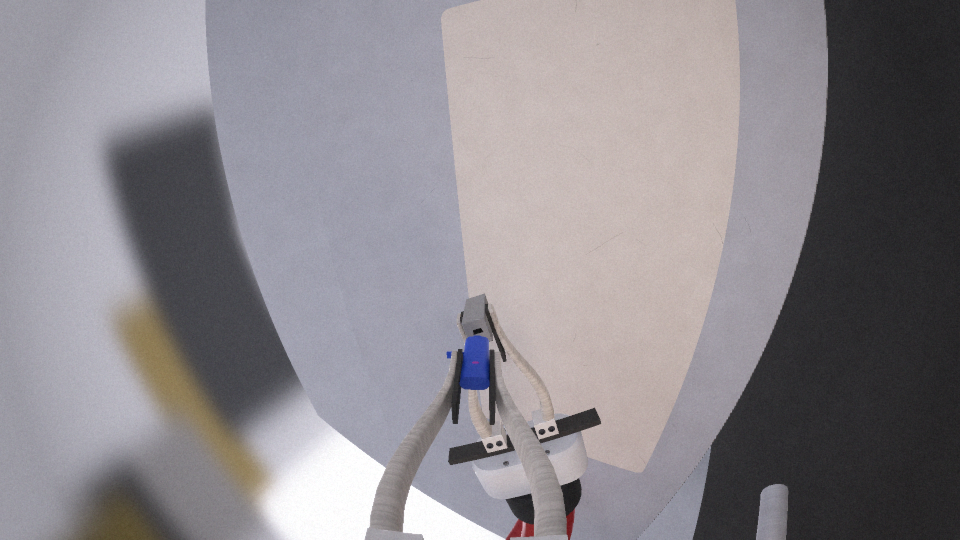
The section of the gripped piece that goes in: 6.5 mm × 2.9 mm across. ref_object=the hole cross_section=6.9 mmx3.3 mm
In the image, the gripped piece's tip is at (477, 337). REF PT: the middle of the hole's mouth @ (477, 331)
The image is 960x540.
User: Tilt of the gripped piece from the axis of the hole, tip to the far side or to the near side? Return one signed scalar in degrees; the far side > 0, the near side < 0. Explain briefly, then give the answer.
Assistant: If it were straight, the gripped piece would be seen about 23° from end-on
It's seen about 23° from end-on
Its rear end leans 23 - 23 = 0°
Answer: 0
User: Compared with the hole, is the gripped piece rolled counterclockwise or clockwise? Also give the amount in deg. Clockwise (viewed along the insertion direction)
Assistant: clockwise, 19°
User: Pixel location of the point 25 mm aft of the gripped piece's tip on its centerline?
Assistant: (476, 355)
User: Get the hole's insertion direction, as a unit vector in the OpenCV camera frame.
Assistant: [0.02, -0.21, 0.98]
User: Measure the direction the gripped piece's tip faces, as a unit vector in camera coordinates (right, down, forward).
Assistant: [0.02, -0.21, 0.98]
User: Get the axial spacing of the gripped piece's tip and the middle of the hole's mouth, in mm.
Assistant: 10.1 mm
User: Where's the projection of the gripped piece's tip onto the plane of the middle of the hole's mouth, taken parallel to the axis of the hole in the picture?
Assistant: (477, 331)
